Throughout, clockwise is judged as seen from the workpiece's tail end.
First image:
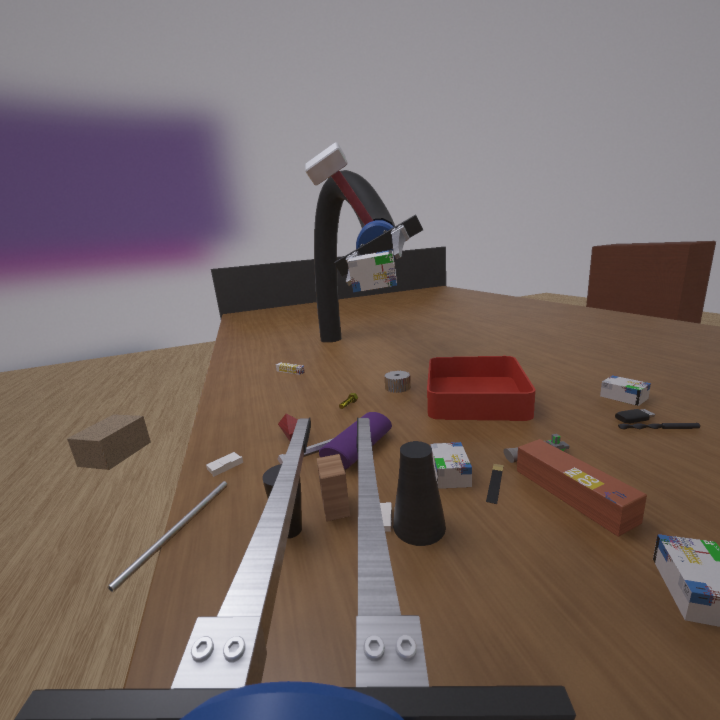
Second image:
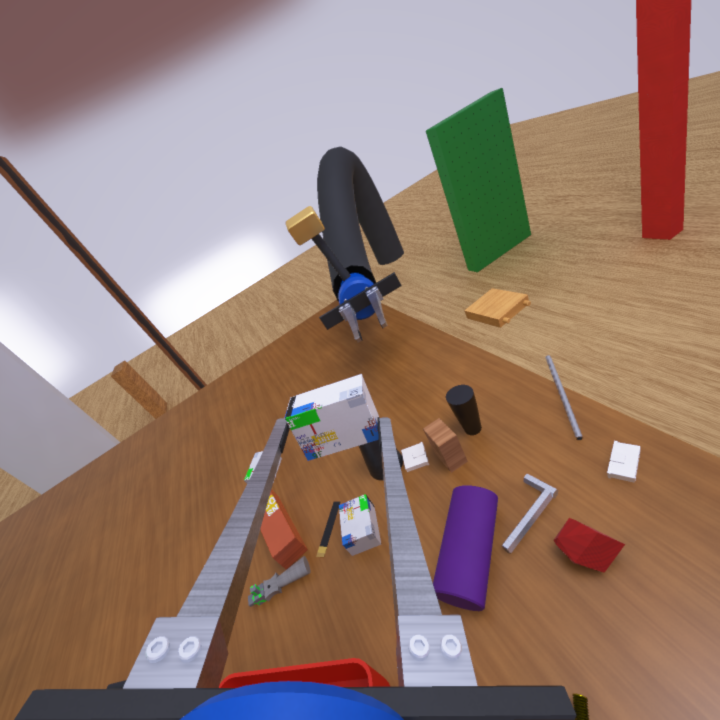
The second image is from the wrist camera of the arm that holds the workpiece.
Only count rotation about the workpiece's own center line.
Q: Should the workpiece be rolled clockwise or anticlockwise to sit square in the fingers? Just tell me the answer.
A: clockwise
